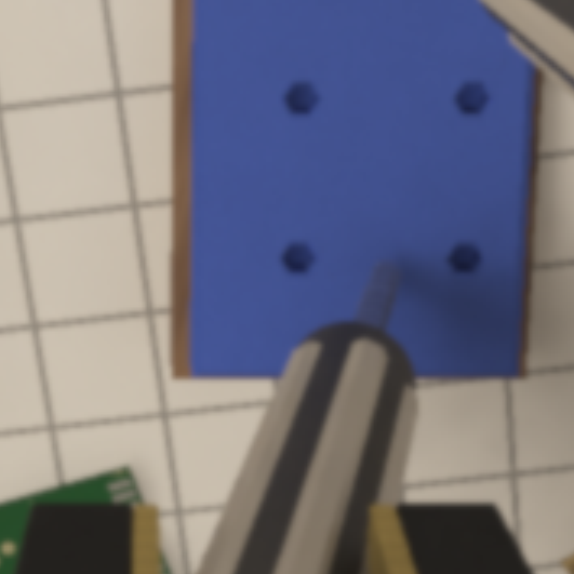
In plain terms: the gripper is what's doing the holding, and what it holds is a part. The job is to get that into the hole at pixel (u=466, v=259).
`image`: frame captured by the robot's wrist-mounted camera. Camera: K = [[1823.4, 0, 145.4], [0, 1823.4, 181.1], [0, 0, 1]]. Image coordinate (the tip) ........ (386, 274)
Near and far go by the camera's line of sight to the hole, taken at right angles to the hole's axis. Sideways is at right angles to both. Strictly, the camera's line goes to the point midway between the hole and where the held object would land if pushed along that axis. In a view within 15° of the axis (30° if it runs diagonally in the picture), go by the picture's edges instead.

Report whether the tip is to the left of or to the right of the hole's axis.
left
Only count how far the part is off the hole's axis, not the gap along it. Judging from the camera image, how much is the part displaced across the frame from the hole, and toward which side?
10 mm toward the left
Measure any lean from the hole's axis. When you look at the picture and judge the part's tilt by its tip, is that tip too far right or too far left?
The tip is too far right.
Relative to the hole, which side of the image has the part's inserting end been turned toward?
Right
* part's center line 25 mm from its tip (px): (366, 334)
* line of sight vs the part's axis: 18°
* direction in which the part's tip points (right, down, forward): [0.22, -0.25, 0.94]
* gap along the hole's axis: 3 mm
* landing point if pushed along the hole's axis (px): (382, 266)
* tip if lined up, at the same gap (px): (470, 266)
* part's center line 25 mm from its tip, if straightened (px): (412, 334)
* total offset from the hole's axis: 11 mm
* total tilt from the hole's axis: 13°
